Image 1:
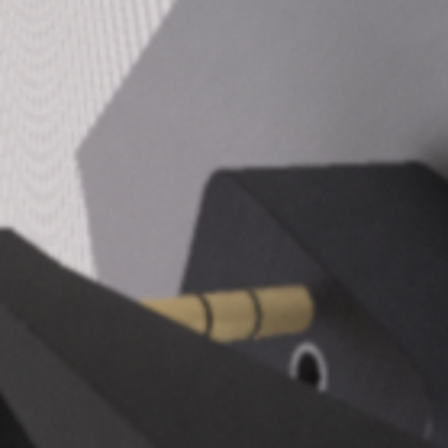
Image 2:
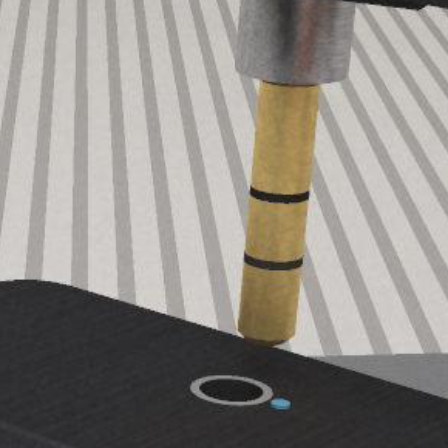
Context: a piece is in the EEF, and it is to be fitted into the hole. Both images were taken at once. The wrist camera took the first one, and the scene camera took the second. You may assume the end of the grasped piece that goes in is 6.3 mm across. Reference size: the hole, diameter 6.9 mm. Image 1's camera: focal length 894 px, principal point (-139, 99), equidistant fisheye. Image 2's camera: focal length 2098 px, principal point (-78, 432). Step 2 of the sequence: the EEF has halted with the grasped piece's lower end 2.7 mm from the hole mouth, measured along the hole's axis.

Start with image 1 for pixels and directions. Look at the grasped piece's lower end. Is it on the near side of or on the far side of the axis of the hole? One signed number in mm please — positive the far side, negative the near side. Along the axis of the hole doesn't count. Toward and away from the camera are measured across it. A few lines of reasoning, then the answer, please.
Image 1: tip at (304, 307), hole at (308, 374)
Image 2: tip at (265, 339), hole at (231, 390)
Let g be the gap along the axis, d the offset away from image 1's camera, and s the offset downward in image 1
s ≈ -9.4 mm
In image 1 it looks -0.5 mm out along the axis: 0.83 g + 0.56 d + 0.02 s = -0.5
In image 2 it looks 3.2 mm across the axis (right is positive): -0.99 d + 0.12 s = 3.2
Solving: g = 2.6 mm, d = -4.4 mm
=> -4.4
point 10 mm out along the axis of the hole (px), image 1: (249, 383)
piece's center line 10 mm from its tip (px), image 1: (243, 314)
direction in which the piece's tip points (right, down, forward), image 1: [0.99, 0.00, 0.11]
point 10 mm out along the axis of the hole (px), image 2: (239, 302)
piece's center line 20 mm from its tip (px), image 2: (282, 163)
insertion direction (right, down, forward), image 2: [-0.03, 0.92, 0.38]
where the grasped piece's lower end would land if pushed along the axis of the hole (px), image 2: (263, 361)
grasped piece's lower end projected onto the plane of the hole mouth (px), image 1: (319, 305)
